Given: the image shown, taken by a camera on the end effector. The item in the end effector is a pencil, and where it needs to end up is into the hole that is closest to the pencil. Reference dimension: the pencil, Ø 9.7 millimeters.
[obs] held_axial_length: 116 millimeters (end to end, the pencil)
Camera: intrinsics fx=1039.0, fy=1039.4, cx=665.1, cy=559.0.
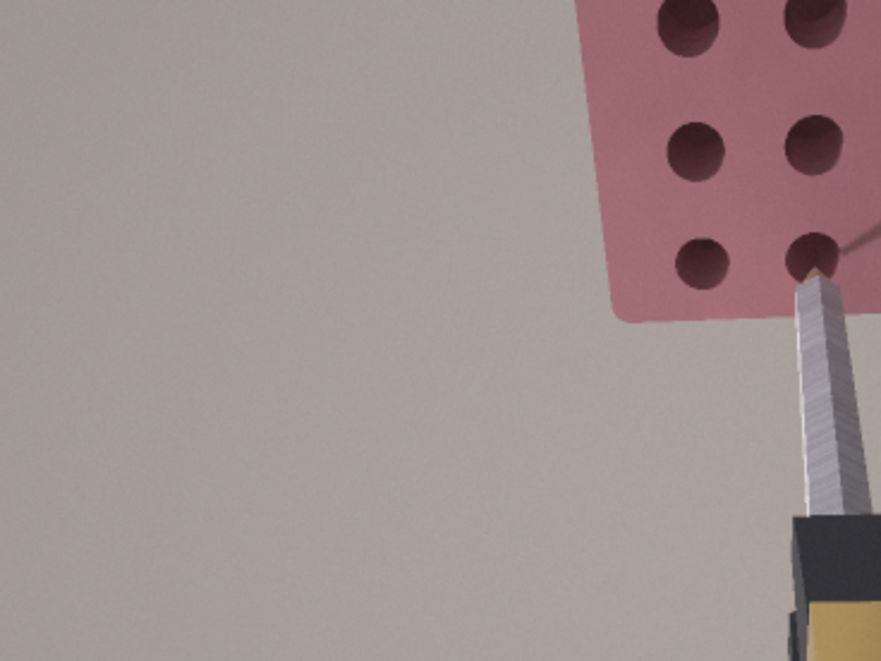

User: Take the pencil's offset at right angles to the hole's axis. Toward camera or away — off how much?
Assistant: 2.2 mm away from the camera.
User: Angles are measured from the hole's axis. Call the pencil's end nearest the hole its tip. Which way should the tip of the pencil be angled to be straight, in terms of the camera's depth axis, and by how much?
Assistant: Toward the camera, 3°
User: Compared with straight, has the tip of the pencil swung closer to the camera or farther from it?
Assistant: farther
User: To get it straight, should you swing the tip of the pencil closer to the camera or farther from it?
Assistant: closer
